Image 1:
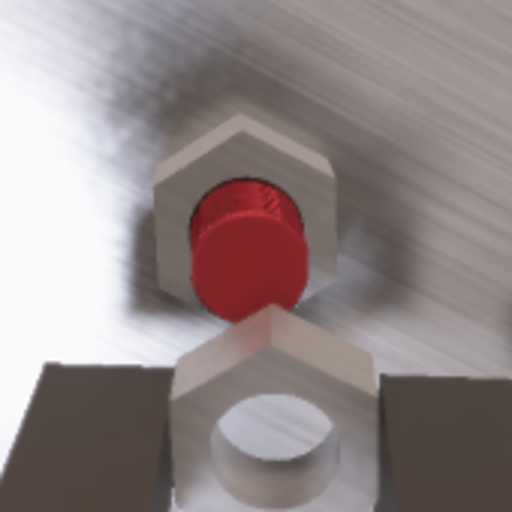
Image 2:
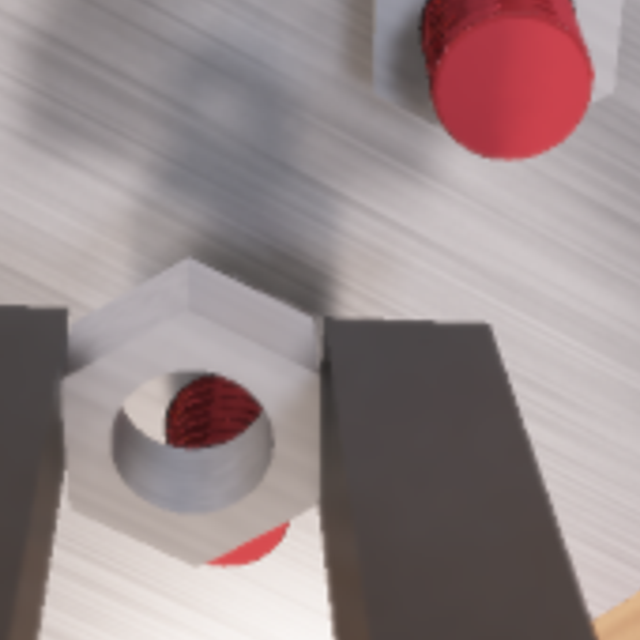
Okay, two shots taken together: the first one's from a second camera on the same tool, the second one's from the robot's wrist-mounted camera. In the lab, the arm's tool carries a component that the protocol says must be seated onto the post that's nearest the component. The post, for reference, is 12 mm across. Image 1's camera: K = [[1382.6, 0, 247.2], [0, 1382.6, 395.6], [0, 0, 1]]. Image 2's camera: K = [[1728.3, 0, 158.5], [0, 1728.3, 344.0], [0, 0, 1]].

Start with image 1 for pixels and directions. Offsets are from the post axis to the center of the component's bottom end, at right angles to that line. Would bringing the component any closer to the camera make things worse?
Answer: No
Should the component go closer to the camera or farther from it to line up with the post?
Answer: Closer
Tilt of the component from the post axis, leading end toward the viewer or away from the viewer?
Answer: Toward
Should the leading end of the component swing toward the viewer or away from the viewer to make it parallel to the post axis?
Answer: Away
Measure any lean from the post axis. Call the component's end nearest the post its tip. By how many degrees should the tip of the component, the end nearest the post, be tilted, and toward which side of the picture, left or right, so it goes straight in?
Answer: 4° to the left
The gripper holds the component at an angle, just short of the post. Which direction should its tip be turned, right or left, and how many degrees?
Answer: Left, 4 degrees
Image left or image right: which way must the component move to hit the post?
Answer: Image left
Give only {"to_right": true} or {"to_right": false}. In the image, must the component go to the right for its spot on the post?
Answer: {"to_right": false}
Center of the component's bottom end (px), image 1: (275, 405)
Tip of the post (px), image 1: (250, 270)
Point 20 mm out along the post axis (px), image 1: (258, 337)
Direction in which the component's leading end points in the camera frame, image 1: [0.03, -0.43, 0.90]
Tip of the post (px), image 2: (222, 515)
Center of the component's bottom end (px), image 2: (193, 382)
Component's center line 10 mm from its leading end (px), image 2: (192, 442)
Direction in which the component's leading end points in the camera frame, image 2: [0.03, -0.43, 0.90]
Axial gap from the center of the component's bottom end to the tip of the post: 1.1 mm
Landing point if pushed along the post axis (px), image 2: (194, 375)
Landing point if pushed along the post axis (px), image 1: (275, 401)
